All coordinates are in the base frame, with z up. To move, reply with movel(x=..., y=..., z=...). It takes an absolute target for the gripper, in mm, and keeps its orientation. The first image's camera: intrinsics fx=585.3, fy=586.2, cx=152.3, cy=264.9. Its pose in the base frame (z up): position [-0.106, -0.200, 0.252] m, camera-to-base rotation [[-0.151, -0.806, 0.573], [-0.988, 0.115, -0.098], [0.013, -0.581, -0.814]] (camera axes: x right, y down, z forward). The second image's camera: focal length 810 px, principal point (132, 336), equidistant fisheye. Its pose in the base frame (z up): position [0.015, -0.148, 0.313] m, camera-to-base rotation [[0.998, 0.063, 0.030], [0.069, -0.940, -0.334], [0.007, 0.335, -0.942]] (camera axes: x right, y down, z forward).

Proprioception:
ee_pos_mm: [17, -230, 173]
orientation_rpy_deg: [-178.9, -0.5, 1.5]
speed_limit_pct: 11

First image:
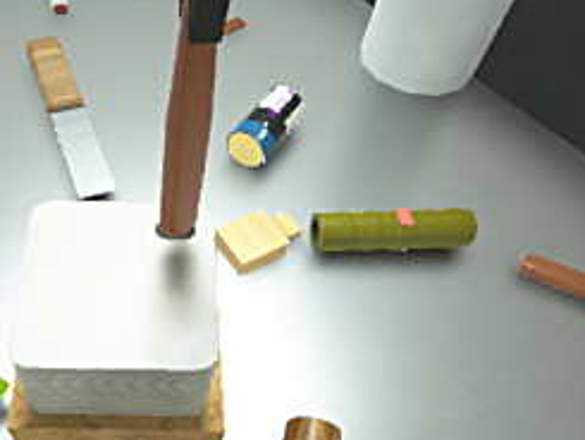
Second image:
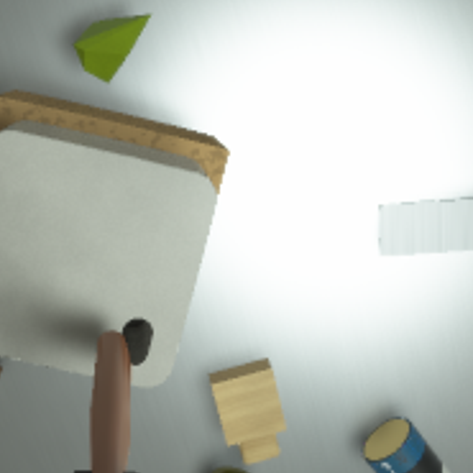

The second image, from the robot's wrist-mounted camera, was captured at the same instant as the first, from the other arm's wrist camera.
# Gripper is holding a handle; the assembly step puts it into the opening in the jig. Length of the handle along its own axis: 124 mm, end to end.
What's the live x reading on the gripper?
17 mm
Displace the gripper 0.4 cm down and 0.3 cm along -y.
movel(x=17, y=-233, z=169)
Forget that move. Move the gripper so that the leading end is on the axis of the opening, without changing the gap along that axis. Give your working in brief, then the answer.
Now at [17, -230, 173]
Move by [6, -1, 0]
x: 17 + 6 = 23
y: -230 - 1 = -231
z: 173 + 0 = 173
=> movel(x=23, y=-231, z=173)
